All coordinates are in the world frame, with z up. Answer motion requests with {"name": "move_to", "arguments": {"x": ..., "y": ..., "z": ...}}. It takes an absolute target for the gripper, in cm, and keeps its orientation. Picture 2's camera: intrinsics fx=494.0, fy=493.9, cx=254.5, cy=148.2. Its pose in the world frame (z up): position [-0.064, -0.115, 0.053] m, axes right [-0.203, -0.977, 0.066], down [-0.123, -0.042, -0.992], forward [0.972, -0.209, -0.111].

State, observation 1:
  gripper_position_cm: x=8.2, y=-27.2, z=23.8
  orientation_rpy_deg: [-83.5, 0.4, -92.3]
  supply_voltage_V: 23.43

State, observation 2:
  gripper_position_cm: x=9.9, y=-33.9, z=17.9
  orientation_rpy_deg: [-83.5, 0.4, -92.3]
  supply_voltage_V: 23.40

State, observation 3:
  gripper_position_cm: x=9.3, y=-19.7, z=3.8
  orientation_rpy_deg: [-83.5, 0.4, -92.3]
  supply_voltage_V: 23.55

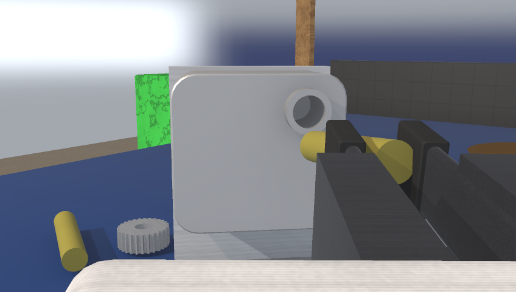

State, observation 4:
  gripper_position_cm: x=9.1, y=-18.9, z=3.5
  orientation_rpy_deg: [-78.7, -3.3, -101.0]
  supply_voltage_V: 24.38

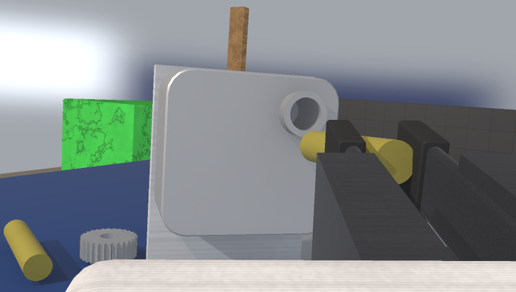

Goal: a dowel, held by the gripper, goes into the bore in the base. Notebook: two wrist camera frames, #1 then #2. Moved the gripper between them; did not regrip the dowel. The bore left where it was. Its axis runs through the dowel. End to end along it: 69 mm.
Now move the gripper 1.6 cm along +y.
{"name": "move_to", "arguments": {"x": 9.1, "y": -17.3, "z": 3.5}}

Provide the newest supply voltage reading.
24.38 V
